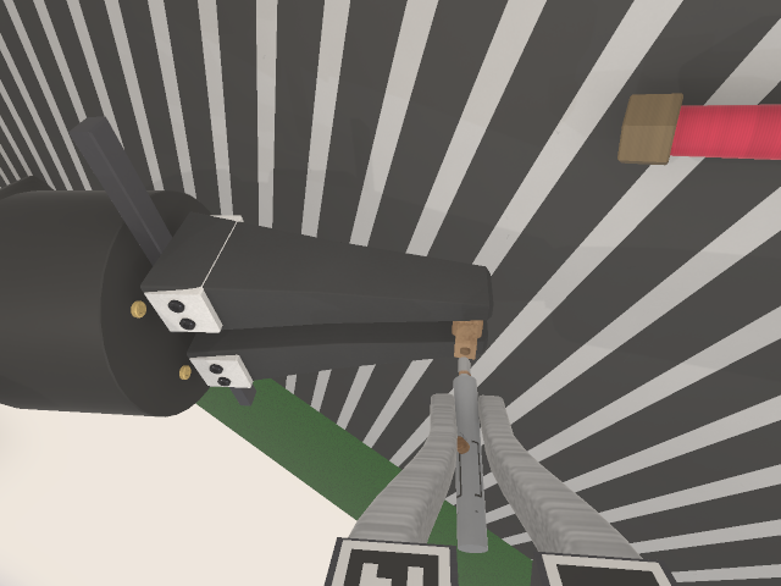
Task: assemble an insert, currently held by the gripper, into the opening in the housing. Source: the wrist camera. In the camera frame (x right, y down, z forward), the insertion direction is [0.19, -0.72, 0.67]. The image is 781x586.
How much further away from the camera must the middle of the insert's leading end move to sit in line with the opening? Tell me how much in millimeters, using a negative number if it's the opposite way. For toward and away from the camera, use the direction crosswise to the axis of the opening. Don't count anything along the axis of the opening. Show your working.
Tip at [464, 360], opening at [465, 351]
Gap along the axis ≈ 6.6 mm
Pushed straight in, it lands at [465, 342]
Its miss has a component of 8.9 px closer to the camera
Scale that way ≈ 2.0 px/mm
Offset = 8.9 / 2.0 = 4.4 mm
Answer: 4.4

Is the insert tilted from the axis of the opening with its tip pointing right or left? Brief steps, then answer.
Tip at [464, 360]
30 mm back along its center line: [468, 464]
If it were straight, that would be at [454, 463]
The difference has a component of 14.3 px right
At about 4.26 px/mm, that's 14.3 / 4.26 = 3.4 mm
Its back end leans asin(3.4 / 30) = 7° that way, so its tip points left
Answer: Left

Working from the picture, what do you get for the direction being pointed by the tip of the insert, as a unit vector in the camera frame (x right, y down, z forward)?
[0.08, -0.72, 0.69]
